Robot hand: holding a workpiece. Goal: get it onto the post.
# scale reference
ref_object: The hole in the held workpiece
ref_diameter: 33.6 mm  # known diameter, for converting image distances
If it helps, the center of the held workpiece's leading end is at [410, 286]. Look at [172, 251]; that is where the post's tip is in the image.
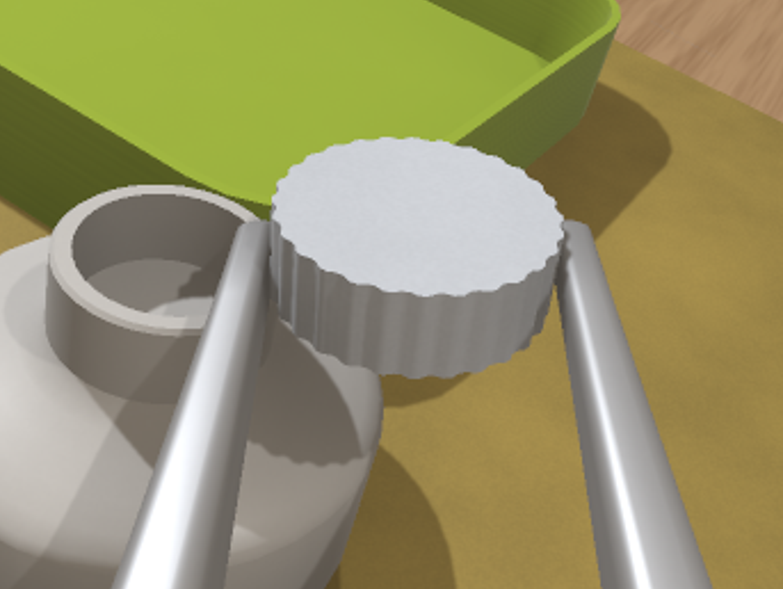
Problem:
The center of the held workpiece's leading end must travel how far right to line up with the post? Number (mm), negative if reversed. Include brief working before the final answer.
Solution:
Bottom at [410, 286], post at [172, 251]
Gap along the axis ≈ 6.0 mm
Pushed straight on, it lands at [400, 318]
Its miss has a component of 237.1 px right
Scale that way ≈ 7.23 px/mm
Offset = 237.1 / 7.23 = 32.8 mm
Answer: -32.8
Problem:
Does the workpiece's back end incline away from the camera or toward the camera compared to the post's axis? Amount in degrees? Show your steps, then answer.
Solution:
If it were straight, the workpiece would be seen about 52° from end-on
It's seen about 54° from end-on
Its back end leans 54 - 52 = 2° away from the camera, so its bottom points toward the camera
Answer: away, 2°
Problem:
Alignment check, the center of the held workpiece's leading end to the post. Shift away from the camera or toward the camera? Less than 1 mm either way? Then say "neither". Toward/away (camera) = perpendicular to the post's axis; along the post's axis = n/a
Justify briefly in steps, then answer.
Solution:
Bottom at [410, 286], post at [172, 251]
Gap along the axis ≈ 6.0 mm
Pushed straight on, it lands at [400, 318]
Its miss has a component of 18.7 px toward the camera
Scale that way ≈ 4.62 px/mm
Offset = 18.7 / 4.62 = 4.0 mm
Answer: away
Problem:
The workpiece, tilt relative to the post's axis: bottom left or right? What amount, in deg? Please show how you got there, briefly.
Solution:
Bottom at [410, 286]
10 mm back along its center line: [416, 224]
If it were straight, that would be at [427, 228]
The difference has a component of 10.9 px left
At about 7.6 px/mm, that's 10.9 / 7.6 = 1.4 mm
Its back end leans asin(1.4 / 10) = 8° that way, so its bottom points right
Answer: right, 8°
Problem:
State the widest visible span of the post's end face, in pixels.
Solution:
231 px
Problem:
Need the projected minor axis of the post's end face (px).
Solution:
142 px
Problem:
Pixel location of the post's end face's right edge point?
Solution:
[282, 274]
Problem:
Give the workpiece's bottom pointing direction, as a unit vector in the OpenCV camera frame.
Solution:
[-0.09, 0.83, 0.55]
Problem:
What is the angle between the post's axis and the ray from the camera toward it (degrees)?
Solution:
51°
